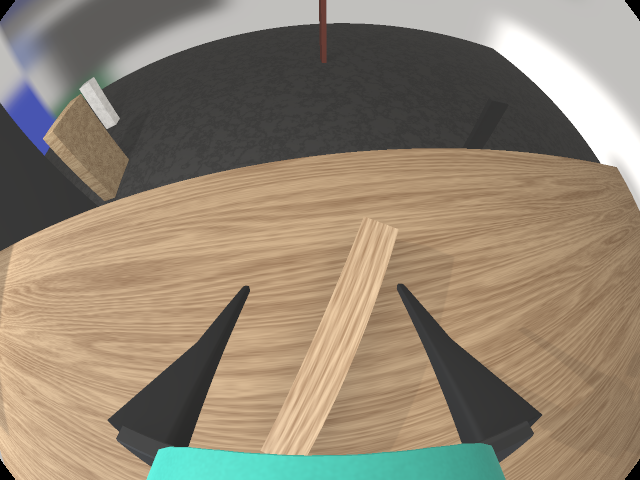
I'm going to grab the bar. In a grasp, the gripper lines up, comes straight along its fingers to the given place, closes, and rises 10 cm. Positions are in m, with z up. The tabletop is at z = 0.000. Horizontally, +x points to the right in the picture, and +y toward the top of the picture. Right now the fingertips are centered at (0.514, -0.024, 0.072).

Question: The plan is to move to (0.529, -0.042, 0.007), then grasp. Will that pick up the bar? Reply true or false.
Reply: true
